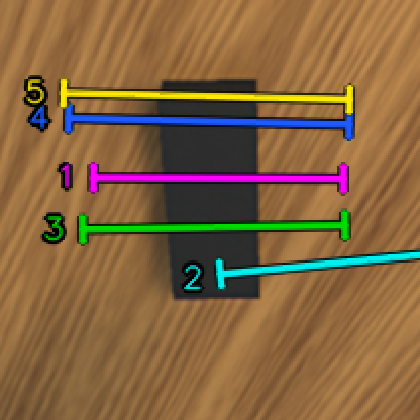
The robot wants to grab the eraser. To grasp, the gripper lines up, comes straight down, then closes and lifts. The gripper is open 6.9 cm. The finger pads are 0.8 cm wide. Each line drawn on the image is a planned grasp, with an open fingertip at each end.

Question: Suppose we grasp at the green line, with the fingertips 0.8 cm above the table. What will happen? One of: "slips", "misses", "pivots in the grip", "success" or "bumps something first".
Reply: success
